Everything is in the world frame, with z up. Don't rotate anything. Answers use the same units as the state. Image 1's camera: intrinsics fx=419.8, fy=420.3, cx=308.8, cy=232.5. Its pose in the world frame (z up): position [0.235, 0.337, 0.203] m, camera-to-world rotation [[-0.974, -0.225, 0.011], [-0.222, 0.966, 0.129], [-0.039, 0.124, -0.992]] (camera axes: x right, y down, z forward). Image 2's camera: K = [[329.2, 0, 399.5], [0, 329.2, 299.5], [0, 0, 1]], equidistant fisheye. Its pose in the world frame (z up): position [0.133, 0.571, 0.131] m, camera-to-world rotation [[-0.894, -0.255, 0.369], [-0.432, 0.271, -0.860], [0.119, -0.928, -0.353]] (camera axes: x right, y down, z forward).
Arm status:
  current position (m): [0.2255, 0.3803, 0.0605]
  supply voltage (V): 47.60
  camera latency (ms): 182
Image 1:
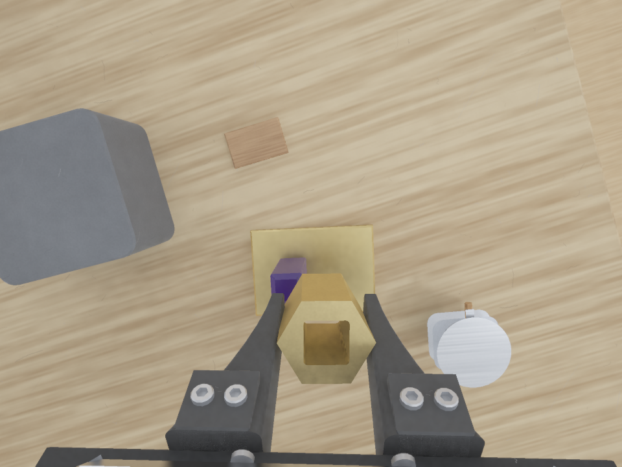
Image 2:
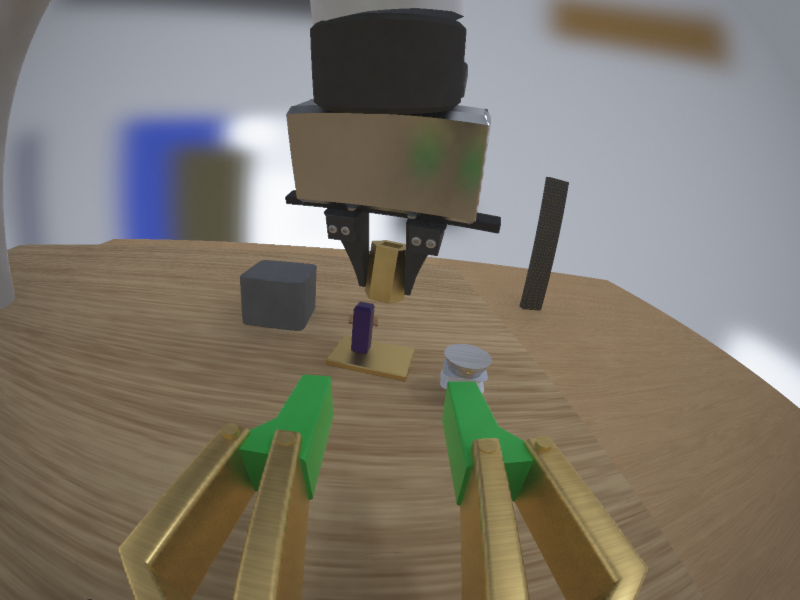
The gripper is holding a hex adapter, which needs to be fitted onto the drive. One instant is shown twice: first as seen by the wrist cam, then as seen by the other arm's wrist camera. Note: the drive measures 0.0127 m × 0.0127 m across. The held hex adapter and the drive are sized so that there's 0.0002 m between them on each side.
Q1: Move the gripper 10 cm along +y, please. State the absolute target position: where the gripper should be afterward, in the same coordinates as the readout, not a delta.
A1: [0.2255, 0.4803, 0.0605]
